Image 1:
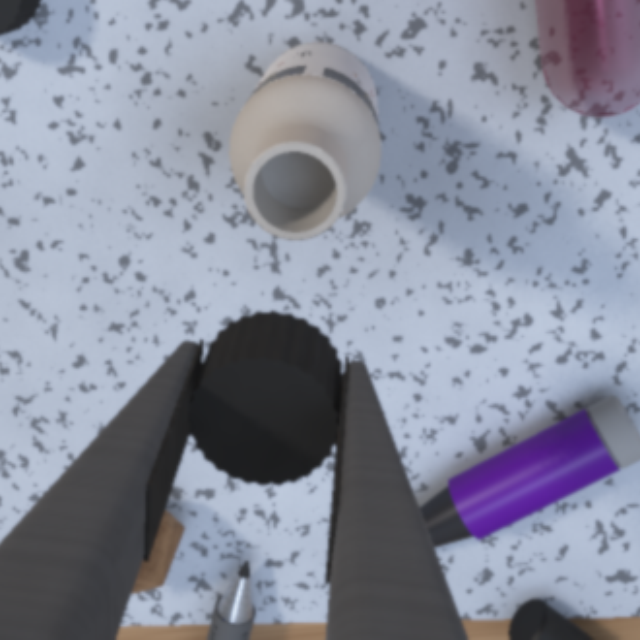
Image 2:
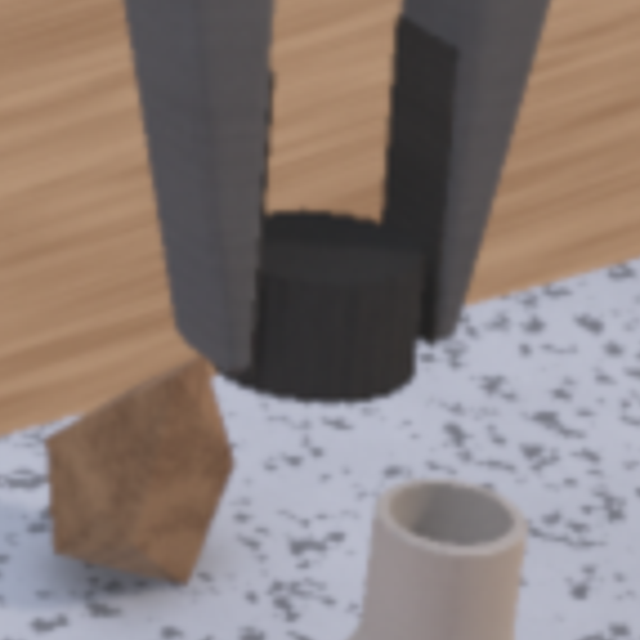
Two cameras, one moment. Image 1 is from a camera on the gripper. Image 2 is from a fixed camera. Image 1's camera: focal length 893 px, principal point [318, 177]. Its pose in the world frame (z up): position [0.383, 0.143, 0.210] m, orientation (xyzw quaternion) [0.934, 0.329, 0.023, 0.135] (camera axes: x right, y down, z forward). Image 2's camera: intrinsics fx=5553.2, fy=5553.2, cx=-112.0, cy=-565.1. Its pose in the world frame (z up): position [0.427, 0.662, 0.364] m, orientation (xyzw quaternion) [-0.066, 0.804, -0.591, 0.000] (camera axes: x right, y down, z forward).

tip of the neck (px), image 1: [294, 192]
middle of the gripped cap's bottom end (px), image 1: [273, 372]
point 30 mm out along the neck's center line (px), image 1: [278, 256]
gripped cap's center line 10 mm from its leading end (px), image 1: [266, 406]
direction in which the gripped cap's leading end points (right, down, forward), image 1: [0.07, -0.35, 0.93]
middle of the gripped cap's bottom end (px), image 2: [311, 364]
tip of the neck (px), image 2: [451, 514]
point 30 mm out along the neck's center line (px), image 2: [480, 269]
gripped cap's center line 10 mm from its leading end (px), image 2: [317, 283]
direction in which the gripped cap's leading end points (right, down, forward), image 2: [-0.05, 0.97, 0.22]
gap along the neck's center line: 2.7 mm
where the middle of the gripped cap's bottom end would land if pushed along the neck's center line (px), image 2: [309, 385]
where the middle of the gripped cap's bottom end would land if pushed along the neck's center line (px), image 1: [275, 365]
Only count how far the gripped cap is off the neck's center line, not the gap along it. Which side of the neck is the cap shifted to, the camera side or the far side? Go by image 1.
The far side, 31.6 mm.
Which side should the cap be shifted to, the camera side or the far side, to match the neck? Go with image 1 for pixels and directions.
The camera side, 31.6 mm.
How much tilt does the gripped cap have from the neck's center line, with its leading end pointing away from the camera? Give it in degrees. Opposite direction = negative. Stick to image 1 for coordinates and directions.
-5.3
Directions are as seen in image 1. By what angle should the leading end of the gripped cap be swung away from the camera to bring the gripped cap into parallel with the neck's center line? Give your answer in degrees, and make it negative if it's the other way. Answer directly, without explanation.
+5.3
